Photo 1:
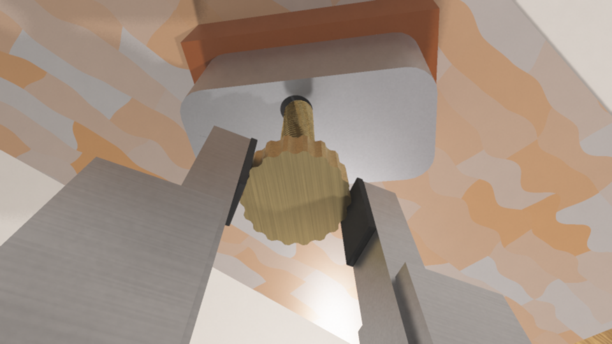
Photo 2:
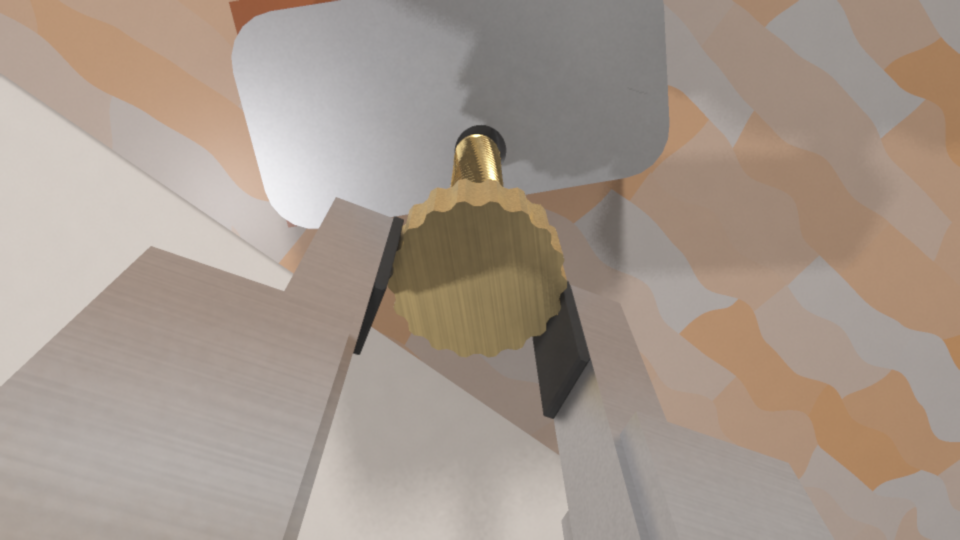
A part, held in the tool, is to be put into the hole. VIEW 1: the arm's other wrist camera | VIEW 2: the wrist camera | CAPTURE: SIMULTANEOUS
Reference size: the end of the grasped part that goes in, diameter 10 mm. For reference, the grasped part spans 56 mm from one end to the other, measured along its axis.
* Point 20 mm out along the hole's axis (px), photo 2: [489, 167]

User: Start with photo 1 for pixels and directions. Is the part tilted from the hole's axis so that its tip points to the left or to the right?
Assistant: Left

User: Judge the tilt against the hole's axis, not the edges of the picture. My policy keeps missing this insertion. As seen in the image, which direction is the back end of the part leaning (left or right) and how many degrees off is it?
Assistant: Right, 3 degrees
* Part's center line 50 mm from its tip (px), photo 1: [296, 186]
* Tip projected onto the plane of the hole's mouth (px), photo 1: [299, 108]
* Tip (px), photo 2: [477, 156]

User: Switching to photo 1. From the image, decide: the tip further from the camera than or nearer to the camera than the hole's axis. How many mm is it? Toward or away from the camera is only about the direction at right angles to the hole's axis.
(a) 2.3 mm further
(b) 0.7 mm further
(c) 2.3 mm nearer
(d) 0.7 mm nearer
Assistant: d

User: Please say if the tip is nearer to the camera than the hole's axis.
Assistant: Yes
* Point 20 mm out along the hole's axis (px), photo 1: [290, 140]
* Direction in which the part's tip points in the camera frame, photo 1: [-0.01, -0.46, 0.89]
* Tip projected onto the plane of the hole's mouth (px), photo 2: [475, 153]
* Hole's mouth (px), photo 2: [480, 151]

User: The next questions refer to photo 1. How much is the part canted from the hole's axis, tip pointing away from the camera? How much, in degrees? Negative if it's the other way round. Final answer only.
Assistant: 9

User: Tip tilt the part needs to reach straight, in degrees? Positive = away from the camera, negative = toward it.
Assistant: -9°
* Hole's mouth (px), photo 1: [296, 110]
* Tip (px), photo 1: [298, 113]
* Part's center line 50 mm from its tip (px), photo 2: [477, 262]
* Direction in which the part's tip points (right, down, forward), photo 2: [-0.01, -0.46, 0.89]
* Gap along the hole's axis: 3.5 mm
